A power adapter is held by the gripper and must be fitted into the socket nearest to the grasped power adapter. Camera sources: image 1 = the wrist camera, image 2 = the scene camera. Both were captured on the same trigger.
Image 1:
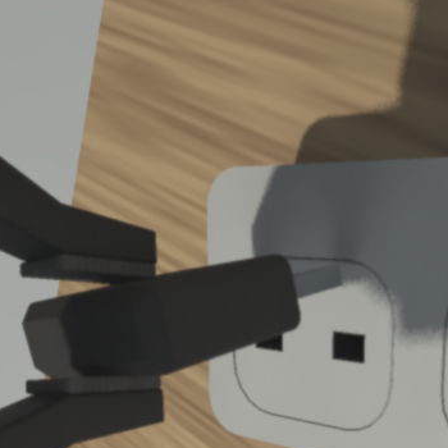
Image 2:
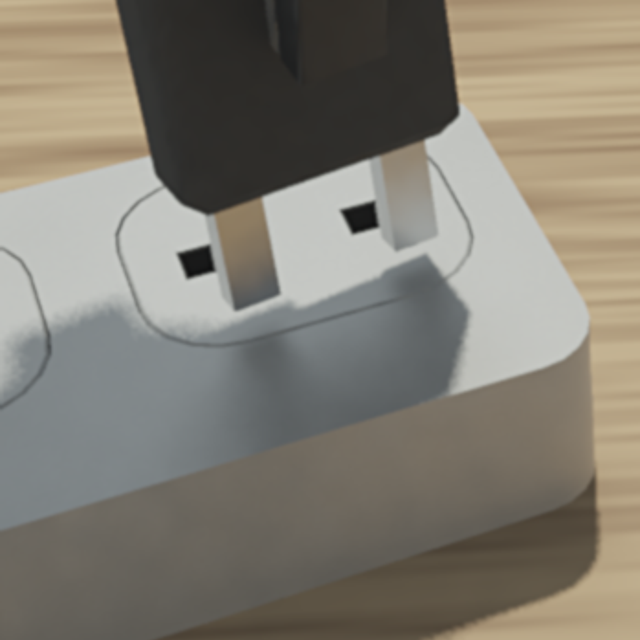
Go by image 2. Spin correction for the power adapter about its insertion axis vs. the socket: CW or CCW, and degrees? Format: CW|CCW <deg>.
CW 9
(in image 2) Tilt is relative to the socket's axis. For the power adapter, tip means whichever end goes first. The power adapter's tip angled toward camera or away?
toward
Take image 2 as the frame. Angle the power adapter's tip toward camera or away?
away
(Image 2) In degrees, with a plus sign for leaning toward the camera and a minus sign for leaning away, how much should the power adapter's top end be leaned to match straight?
+8°
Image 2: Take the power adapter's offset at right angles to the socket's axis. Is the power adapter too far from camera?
No
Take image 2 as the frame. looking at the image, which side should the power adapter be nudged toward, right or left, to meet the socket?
left
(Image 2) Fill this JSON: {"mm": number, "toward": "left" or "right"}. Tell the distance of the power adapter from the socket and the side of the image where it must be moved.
{"mm": 4.2, "toward": "left"}
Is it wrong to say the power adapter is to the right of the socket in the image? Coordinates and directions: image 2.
No
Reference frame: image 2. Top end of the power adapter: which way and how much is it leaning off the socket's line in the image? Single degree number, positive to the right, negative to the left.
-2°
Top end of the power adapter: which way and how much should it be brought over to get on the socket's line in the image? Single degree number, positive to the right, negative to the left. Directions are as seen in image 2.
2°
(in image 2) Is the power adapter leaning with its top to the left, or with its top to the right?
Top to the left
